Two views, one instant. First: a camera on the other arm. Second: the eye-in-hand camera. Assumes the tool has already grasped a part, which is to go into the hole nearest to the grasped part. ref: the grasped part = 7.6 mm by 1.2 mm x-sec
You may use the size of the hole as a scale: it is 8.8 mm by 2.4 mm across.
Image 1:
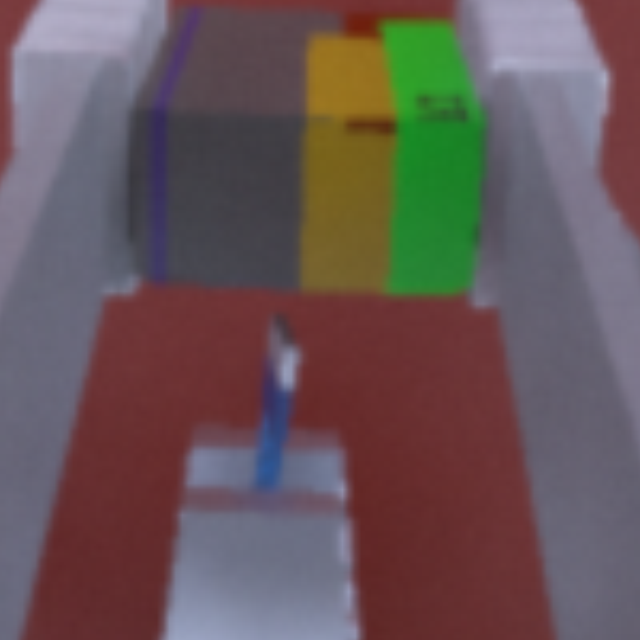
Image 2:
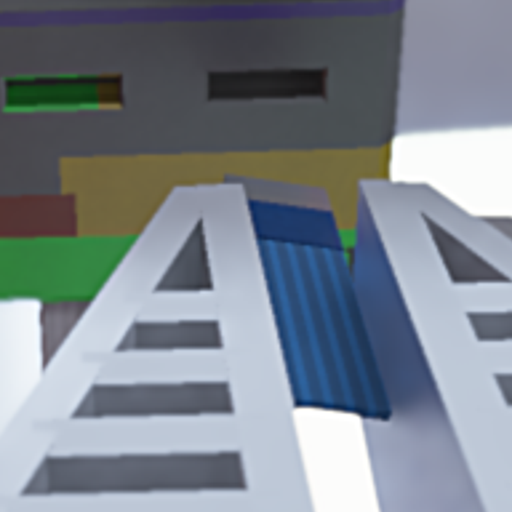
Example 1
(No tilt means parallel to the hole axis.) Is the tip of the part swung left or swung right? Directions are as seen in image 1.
It's swung right.
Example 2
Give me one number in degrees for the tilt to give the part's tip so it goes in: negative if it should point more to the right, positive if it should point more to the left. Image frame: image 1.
+5°
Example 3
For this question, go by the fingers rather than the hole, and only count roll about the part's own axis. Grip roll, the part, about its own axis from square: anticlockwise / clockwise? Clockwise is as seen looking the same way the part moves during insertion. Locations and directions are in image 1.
clockwise
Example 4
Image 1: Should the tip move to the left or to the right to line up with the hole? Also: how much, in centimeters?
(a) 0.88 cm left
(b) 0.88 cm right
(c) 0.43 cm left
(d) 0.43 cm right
c
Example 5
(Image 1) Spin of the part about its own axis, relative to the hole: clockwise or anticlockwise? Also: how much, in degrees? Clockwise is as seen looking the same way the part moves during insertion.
11 degrees clockwise
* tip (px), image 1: [284, 330]
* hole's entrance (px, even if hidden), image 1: [239, 247]
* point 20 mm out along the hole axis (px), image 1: [235, 438]
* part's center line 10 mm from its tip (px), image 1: [273, 423]
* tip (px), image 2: [273, 188]
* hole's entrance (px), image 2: [265, 86]
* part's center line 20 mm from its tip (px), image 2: [305, 316]
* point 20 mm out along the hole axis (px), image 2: [295, 216]
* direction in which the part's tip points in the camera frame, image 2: [0.01, -0.46, 0.89]
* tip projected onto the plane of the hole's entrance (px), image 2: [262, 136]
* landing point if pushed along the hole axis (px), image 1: [287, 248]
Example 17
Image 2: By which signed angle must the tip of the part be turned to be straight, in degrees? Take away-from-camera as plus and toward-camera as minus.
-5°
